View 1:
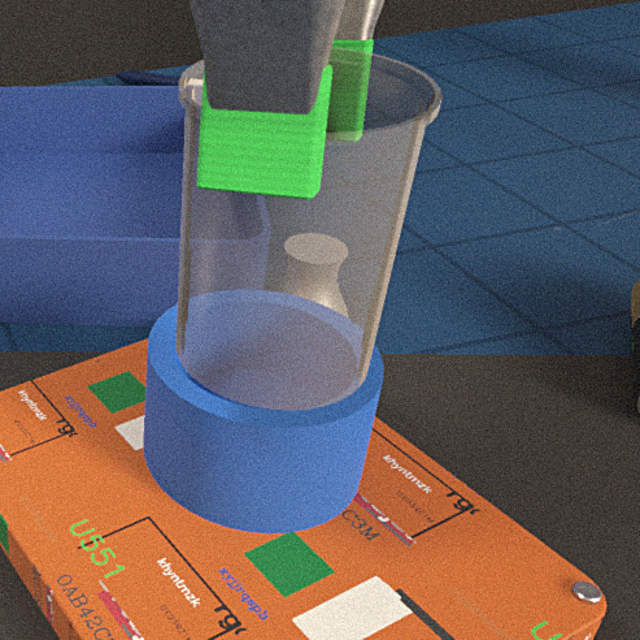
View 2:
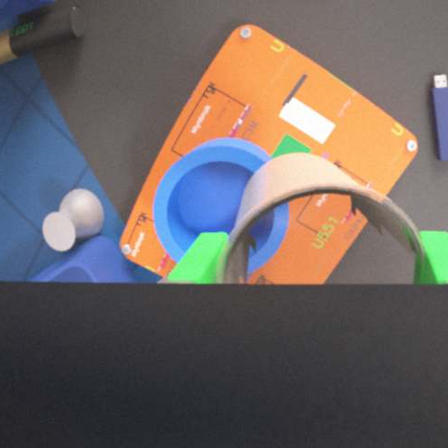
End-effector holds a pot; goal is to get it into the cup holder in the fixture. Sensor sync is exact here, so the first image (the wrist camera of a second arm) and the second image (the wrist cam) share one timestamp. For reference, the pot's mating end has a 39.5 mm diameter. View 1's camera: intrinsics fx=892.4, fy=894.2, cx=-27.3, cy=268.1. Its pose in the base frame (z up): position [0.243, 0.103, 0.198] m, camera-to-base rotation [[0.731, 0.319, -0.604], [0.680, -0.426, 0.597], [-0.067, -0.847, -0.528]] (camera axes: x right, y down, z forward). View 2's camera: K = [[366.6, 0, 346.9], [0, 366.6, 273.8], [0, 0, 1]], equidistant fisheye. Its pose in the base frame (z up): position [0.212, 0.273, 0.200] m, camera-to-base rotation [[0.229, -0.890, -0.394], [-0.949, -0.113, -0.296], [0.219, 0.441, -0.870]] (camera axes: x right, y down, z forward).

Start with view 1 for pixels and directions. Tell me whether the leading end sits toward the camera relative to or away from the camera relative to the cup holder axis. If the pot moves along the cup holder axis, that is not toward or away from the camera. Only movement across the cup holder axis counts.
Toward
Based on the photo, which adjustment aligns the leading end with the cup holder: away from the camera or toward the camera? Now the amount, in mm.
Away, 31 mm
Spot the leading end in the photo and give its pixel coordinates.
(269, 349)
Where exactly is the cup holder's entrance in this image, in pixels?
(261, 351)
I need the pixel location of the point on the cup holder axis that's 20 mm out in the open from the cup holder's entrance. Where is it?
(270, 286)
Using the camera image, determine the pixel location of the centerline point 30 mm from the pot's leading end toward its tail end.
(285, 228)
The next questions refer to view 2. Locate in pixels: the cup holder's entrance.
(219, 216)
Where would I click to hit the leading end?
(297, 209)
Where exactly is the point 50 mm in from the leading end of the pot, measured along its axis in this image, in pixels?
(319, 272)
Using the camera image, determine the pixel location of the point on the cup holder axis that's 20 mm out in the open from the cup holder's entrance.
(214, 232)
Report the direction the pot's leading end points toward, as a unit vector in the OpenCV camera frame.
[-0.22, -0.44, 0.87]
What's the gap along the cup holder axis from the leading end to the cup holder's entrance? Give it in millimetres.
24 mm
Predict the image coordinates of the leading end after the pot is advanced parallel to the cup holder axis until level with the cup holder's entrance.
(292, 193)
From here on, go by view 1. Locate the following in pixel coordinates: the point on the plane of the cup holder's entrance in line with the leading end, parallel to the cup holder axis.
(258, 433)
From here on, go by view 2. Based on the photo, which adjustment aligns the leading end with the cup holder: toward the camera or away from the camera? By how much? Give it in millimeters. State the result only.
Away, 11 mm
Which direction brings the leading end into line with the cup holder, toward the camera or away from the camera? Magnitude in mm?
Away, 11 mm
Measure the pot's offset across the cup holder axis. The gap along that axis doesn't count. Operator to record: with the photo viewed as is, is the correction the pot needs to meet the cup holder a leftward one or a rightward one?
Leftward
